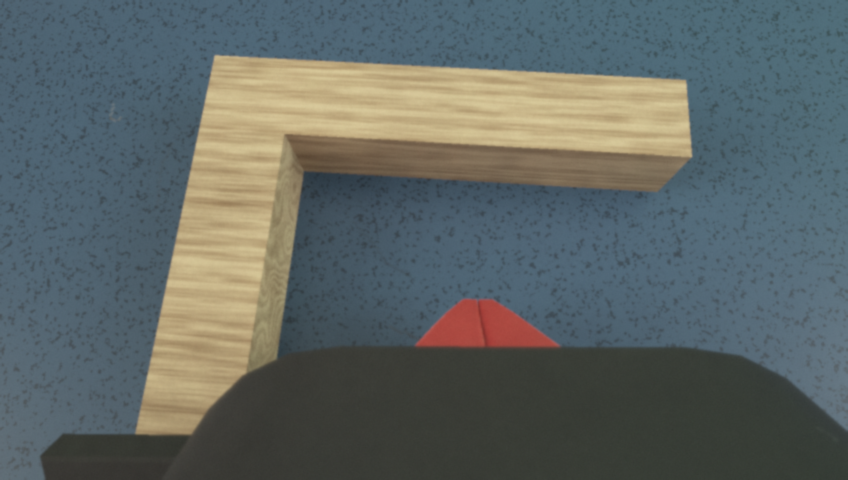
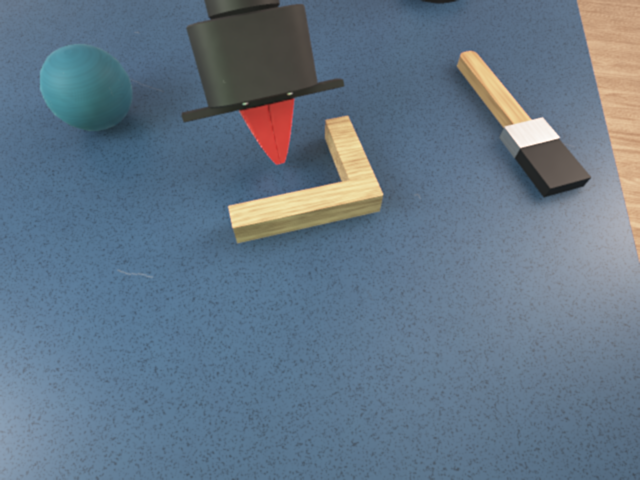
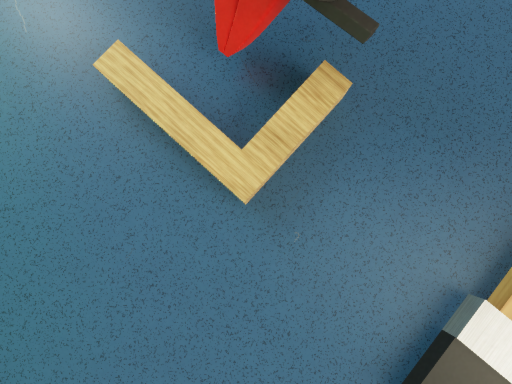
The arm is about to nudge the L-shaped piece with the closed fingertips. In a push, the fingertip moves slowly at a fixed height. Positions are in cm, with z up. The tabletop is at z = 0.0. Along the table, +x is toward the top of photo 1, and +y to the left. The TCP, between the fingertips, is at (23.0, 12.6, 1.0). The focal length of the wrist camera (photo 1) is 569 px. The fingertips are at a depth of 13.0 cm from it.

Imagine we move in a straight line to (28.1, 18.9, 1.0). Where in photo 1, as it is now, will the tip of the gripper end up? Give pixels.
(221, 133)

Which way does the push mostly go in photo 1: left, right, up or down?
left

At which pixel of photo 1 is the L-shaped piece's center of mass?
(368, 182)

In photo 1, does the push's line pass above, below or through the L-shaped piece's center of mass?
Below it

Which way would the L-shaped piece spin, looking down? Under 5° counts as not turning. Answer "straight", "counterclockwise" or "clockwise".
clockwise
